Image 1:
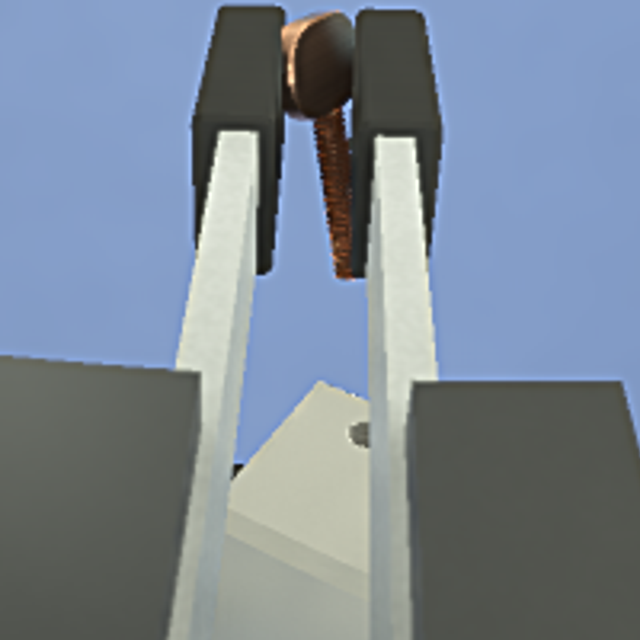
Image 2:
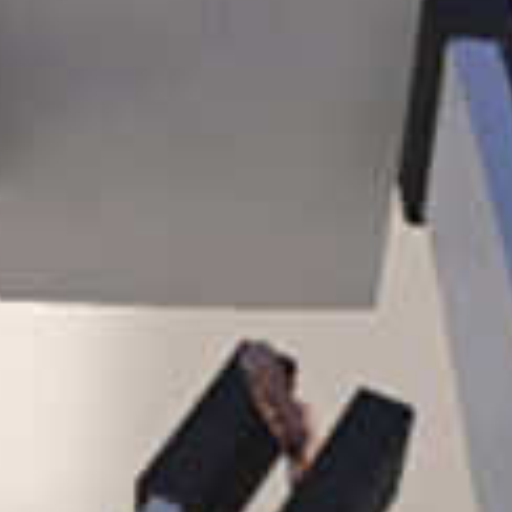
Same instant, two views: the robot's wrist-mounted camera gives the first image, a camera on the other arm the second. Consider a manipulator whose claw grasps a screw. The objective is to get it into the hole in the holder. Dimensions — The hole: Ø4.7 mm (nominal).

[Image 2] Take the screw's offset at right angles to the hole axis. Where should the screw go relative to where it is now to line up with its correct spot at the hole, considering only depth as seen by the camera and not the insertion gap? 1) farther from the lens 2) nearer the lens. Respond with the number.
1
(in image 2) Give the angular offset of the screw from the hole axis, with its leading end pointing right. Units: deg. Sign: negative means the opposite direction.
-16
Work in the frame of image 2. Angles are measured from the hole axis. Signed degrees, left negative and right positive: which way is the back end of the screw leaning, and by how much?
+16°
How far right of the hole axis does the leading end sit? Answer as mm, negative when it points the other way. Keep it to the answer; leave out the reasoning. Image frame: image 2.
3.3
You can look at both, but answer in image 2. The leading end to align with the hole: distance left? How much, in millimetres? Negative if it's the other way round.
3.3
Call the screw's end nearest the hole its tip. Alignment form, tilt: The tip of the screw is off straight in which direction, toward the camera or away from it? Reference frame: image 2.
The tip is off straight by 10° toward the camera.
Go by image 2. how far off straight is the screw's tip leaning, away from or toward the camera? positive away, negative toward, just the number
-10°
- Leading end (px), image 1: (351, 274)
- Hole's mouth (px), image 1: (366, 433)
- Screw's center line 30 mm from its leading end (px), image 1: (313, 23)
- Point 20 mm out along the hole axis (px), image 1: (378, 320)
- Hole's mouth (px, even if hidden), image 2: (240, 159)
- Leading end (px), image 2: (257, 354)
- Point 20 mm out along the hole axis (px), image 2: (231, 299)
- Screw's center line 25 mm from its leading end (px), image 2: (303, 459)
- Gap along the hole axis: 26.9 mm
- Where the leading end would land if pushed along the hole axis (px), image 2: (273, 171)
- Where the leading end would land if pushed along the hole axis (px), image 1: (339, 432)
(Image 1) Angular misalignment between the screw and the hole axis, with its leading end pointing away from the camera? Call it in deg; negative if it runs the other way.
-15
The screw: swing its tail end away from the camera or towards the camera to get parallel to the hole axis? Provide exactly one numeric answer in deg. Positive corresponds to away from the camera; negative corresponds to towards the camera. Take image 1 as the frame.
-15
